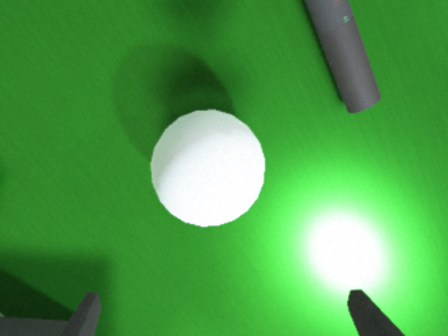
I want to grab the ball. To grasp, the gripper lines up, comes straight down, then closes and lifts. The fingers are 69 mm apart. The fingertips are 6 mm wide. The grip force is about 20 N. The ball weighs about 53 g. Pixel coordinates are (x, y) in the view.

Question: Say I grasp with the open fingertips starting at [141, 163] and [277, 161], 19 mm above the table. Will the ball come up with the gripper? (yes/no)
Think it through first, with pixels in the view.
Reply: Way in: clear.
The fingers overlap it by 36 mm from their tips.
Width at the pads: 55 mm
Once gripped, the pads press on it head-on.
Weight: about 53 g
Center of mass: [207, 169], 2 mm horizontally from the middle of where it's gripped
The pads can hold that.
Answer: yes
